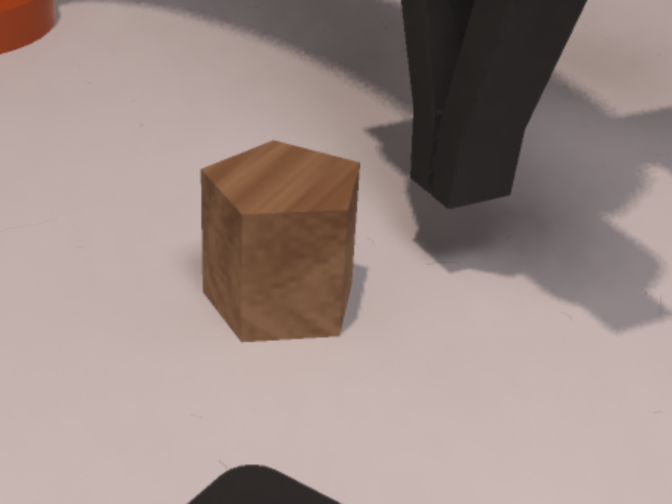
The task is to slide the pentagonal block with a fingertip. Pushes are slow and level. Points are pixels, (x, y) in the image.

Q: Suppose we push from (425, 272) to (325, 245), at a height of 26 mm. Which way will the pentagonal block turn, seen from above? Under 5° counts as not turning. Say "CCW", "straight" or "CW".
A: CW

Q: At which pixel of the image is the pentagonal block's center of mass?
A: (283, 241)

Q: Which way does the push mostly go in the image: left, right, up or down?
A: left
